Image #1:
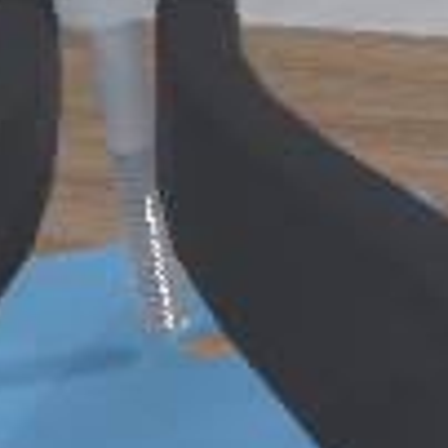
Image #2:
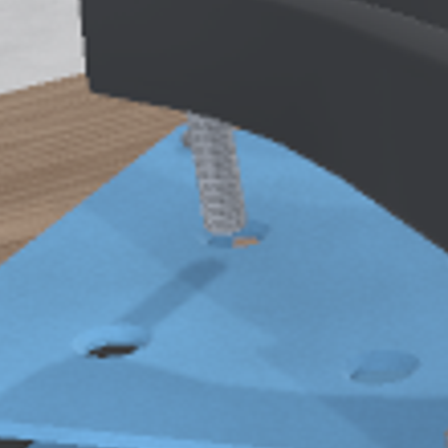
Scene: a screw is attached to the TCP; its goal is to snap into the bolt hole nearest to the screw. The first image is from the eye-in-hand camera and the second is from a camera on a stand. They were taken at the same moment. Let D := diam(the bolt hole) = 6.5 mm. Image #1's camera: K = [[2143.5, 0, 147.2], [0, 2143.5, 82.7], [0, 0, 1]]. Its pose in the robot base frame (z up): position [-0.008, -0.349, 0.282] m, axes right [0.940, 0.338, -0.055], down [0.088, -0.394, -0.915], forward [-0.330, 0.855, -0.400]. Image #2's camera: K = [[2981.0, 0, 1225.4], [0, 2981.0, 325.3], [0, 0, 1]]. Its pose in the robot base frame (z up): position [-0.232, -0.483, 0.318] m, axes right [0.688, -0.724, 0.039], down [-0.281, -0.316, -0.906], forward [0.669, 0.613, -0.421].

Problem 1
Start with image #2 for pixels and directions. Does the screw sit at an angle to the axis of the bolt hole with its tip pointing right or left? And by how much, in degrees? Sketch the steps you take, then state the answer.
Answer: Tip at [226, 225]
10 mm back along its center line: [214, 150]
If it were straight, that would be at [217, 146]
The difference has a component of 3.9 px left
At about 9.03 px/mm, that's 3.9 / 9.03 = 0.4 mm
Its tail end leans asin(0.4 / 10) = 2° that way, so its tip points right
So: Right, 2°
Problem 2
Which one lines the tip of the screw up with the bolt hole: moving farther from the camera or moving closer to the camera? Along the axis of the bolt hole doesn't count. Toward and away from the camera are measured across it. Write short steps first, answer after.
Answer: Image #2: tip at [226, 225], bolt hole at [234, 233]
Image #1: tip at [165, 321], bolt hole at [208, 332]
Let g be the gap along the axis, d the offset away from image #2's camera, and s the offset to the right in image #2
s ≈ -0.8 mm
In image #2 it looks 1.0 mm out along the axis: 0.92 g + 0.38 d = 1.0
In image #1 it looks -4.1 mm across the axis (right is positive): 0.73 d + 0.68 s = -4.1
Solving: g = 3.1 mm, d = -4.9 mm
So: Farther
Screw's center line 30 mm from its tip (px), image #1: [114, 47]
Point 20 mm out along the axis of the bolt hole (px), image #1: [199, 152]
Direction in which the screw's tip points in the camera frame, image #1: [0.16, 0.89, 0.43]
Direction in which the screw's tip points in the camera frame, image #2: [-0.03, 0.85, 0.52]
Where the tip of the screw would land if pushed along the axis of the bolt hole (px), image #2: [229, 250]
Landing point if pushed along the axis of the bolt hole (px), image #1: [167, 349]
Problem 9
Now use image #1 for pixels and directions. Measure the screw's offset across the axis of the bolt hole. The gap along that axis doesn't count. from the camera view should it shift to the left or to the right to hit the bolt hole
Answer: to the right
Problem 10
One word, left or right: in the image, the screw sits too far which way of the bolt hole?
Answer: left
